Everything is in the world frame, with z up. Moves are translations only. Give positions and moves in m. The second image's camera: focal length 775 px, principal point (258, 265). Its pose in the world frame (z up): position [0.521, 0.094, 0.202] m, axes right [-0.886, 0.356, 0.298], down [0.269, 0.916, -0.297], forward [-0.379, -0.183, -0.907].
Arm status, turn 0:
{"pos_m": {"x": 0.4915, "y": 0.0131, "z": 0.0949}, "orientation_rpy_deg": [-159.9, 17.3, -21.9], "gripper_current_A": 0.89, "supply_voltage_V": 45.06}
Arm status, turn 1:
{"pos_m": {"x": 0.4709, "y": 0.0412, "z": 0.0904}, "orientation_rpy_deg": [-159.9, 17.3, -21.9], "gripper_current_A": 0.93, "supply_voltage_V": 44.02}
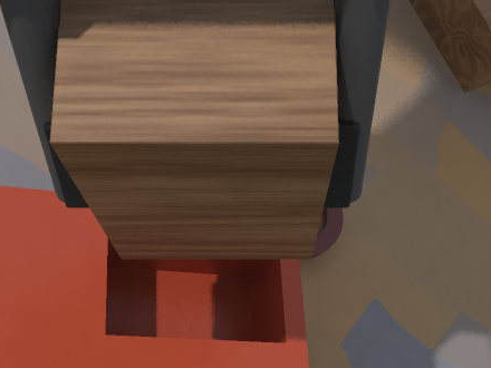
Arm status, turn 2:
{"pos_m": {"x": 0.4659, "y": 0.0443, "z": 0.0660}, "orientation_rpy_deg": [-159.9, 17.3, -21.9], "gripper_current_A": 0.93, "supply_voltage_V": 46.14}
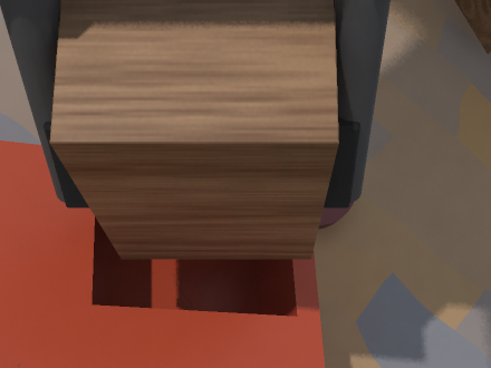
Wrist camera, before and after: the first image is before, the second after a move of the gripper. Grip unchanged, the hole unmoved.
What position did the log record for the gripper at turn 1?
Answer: {"x": 0.4709, "y": 0.0412, "z": 0.0904}
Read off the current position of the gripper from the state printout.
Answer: {"x": 0.4659, "y": 0.0443, "z": 0.0660}
